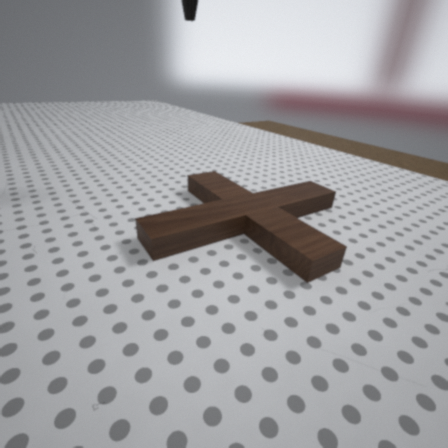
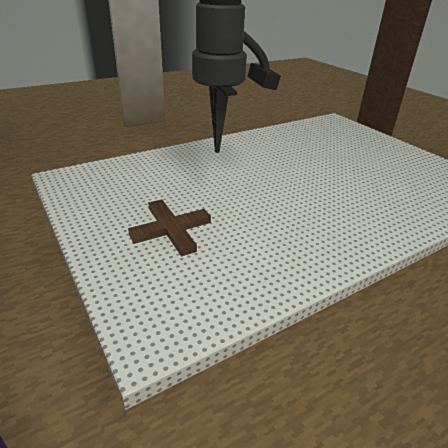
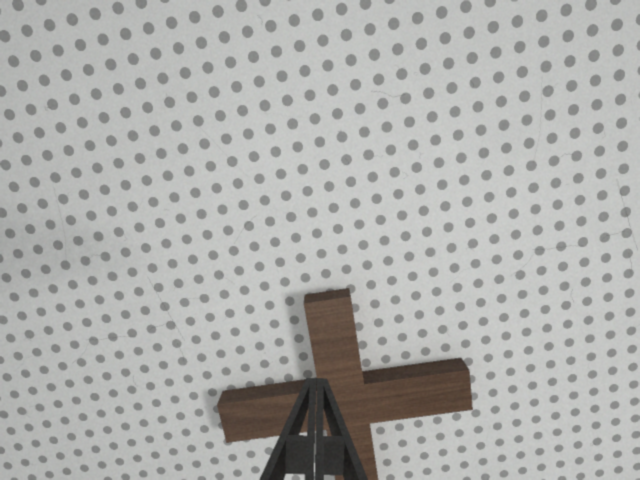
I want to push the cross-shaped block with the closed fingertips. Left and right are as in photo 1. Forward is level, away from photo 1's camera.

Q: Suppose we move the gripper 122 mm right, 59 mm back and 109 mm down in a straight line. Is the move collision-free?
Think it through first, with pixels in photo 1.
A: Path of the gripper's tip: [189, 20] to [336, 186]
Height above the table: 134 mm to 25 mm
Nothing is in the way.
Answer: Yes
